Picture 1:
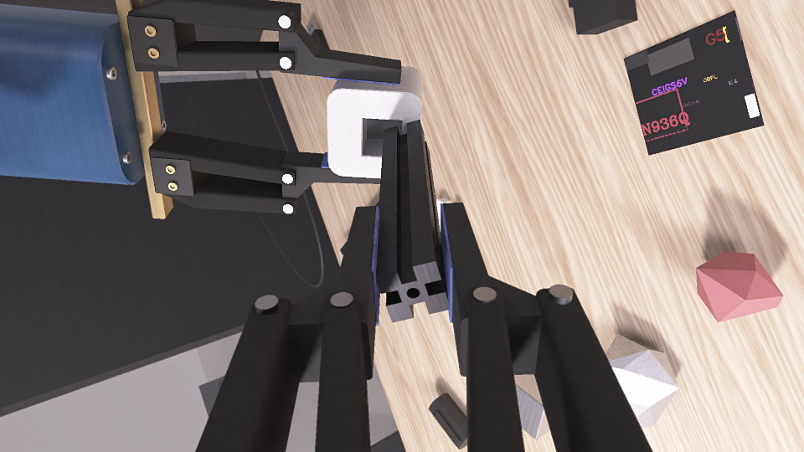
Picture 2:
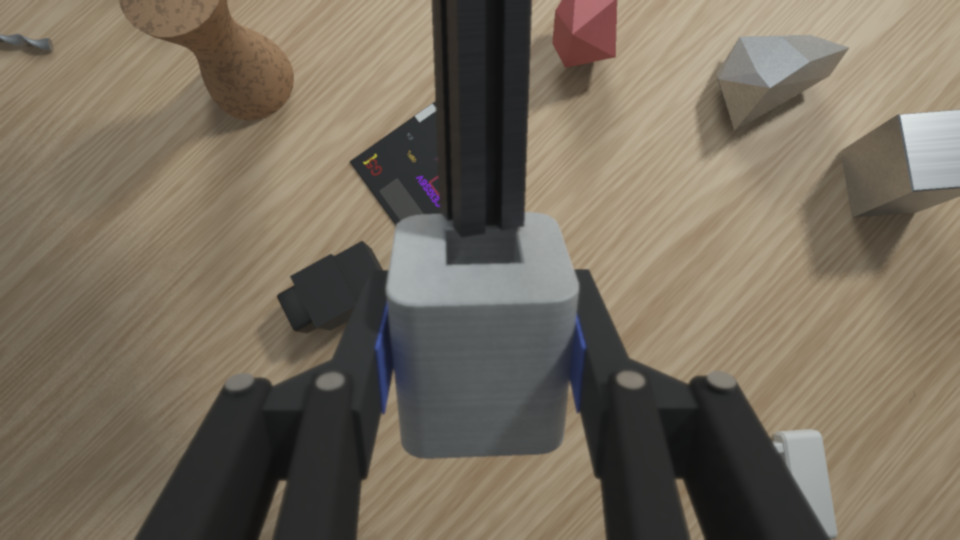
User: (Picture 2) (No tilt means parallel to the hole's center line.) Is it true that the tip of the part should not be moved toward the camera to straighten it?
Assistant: Yes
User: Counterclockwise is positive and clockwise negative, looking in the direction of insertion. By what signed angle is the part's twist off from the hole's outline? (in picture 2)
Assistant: +19°
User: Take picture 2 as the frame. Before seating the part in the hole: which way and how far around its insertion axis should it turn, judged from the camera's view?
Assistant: clockwise 19°
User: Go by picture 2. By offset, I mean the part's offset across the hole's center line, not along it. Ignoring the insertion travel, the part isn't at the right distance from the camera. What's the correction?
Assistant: Bring it closer to the camera.
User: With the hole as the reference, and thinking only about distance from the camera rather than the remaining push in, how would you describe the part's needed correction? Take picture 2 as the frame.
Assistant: Closer to the camera
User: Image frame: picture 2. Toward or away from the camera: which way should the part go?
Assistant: Toward the camera
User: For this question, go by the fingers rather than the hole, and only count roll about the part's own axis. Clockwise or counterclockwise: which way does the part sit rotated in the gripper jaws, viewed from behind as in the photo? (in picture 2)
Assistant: Counterclockwise
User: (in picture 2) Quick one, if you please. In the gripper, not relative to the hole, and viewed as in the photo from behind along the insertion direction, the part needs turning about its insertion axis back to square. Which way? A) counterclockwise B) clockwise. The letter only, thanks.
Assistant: B
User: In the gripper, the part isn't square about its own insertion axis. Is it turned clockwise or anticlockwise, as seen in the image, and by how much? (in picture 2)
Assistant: anticlockwise, 14°
